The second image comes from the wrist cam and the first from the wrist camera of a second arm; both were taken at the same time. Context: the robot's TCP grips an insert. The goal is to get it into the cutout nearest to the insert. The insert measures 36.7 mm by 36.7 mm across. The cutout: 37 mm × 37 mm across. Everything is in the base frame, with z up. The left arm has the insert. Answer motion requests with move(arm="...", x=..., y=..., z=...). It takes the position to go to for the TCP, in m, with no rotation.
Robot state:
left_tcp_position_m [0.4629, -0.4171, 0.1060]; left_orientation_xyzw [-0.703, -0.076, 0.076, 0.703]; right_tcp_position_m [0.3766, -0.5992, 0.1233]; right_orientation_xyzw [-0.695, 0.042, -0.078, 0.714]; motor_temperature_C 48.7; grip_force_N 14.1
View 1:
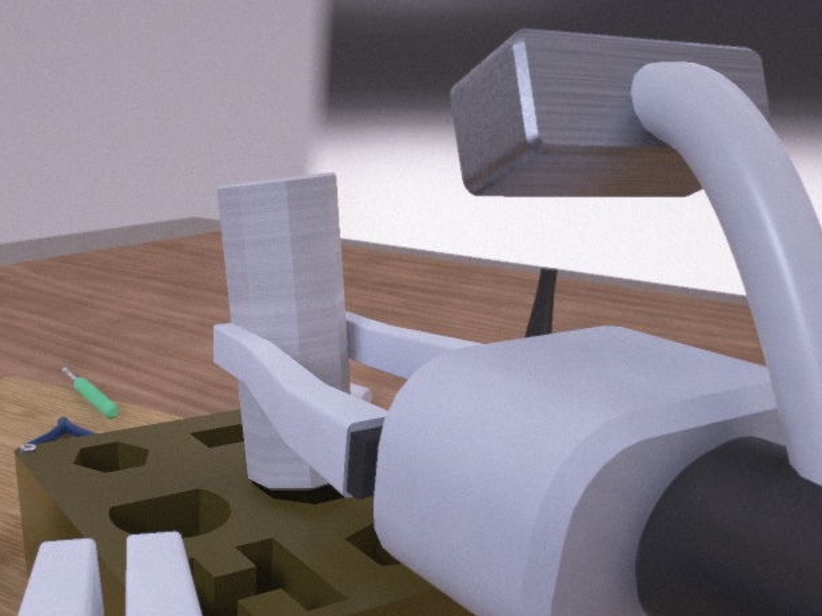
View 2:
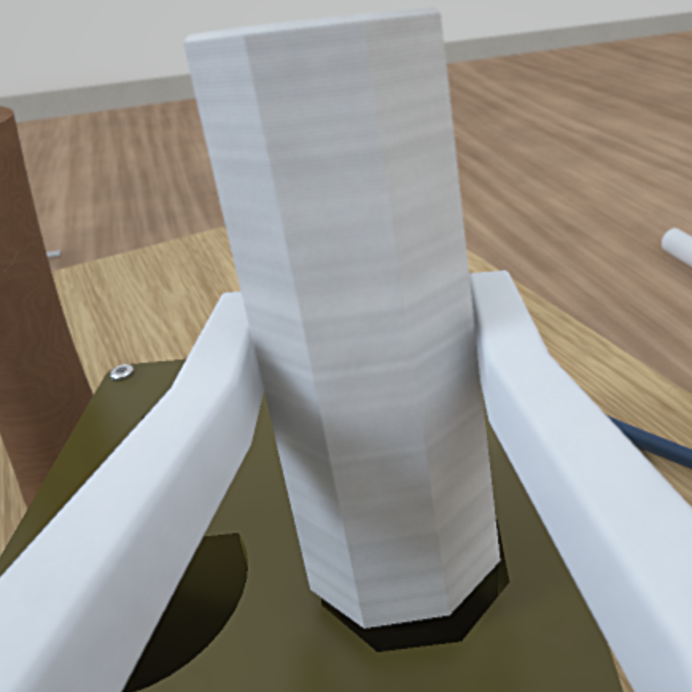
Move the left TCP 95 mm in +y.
move(arm="left", x=0.4629, y=-0.3221, z=0.1060)

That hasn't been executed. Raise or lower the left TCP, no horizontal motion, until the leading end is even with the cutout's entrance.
move(arm="left", x=0.4629, y=-0.4171, z=0.1029)
